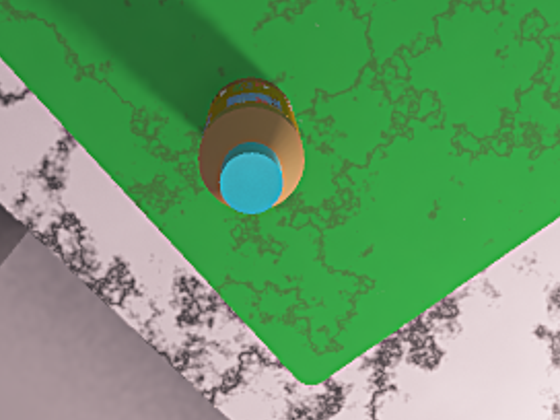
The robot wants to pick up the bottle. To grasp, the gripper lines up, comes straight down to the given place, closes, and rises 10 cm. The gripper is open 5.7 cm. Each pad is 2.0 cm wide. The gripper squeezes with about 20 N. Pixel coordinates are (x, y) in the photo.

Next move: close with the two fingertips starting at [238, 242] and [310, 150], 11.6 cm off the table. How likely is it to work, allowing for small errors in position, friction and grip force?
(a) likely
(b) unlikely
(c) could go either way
c
